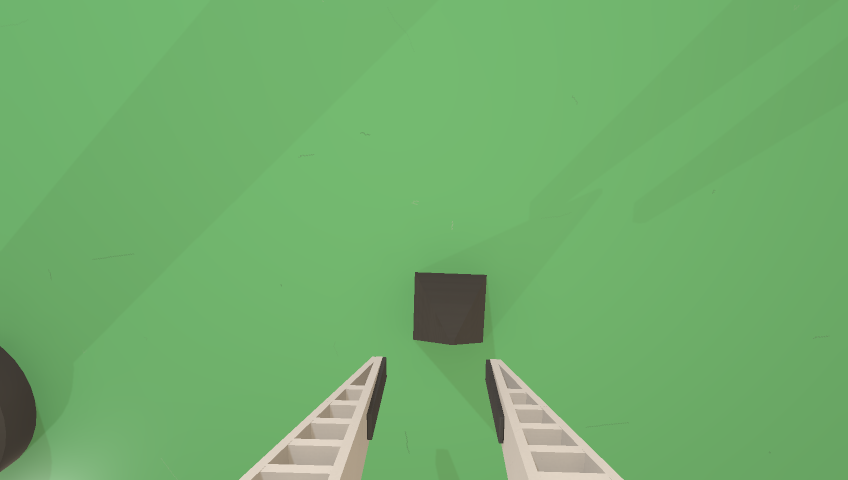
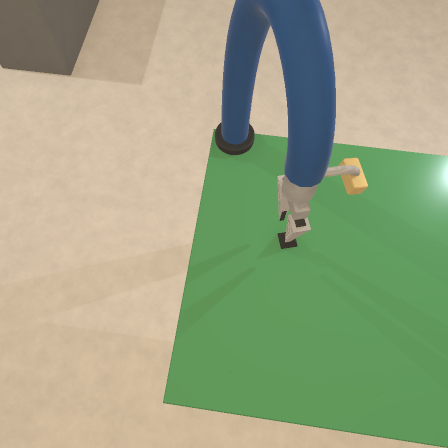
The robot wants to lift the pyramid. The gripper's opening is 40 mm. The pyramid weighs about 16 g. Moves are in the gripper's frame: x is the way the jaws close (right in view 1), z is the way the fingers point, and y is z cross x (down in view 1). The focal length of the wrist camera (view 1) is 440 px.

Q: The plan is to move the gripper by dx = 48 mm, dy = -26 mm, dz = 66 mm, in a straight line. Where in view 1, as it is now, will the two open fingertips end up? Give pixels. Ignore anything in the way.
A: (489, 267) and (564, 268)

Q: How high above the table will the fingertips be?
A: -23 mm

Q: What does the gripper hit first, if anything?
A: The pyramid
